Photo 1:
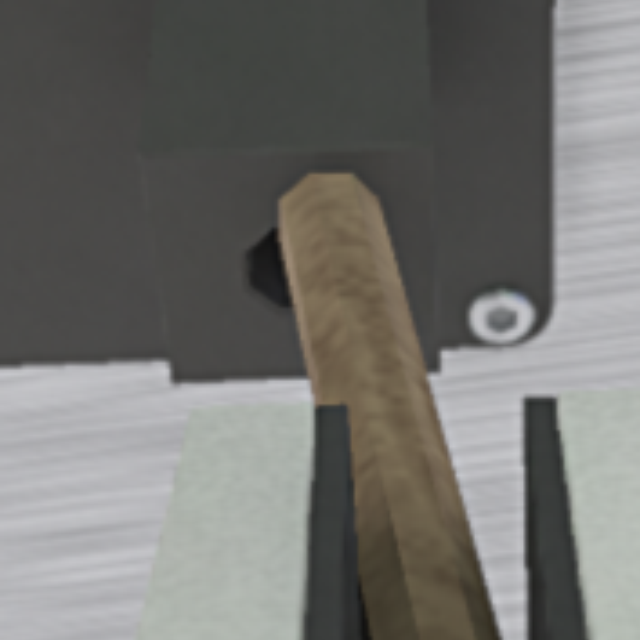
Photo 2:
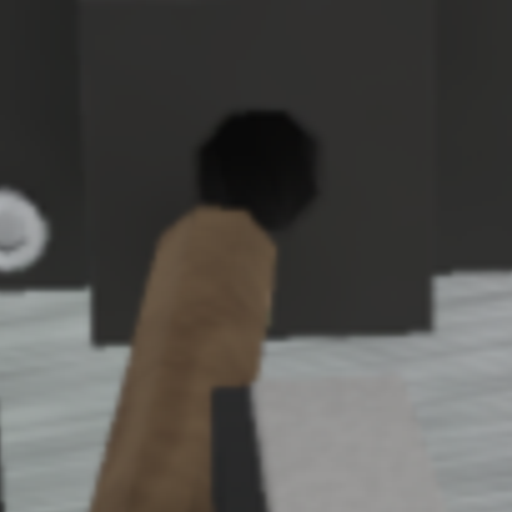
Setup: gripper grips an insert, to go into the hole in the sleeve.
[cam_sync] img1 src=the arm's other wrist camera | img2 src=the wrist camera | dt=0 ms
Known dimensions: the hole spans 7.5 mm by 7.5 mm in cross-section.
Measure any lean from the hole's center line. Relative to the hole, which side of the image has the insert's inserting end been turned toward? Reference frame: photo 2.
Right
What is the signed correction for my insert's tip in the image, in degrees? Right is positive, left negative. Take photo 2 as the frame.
-7°
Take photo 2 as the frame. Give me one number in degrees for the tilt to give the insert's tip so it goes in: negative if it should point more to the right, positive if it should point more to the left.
+7°
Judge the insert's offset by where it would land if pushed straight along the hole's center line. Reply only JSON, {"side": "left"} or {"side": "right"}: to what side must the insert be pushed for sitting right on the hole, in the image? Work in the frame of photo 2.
{"side": "right"}
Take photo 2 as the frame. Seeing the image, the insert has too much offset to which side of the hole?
The left
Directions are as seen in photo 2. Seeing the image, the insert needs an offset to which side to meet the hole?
The right
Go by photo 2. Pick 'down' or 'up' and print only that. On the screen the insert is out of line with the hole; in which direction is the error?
down
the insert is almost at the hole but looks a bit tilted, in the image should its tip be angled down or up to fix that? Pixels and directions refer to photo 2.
its tip should be angled down.
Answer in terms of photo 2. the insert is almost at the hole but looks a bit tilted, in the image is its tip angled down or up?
its tip is angled up.
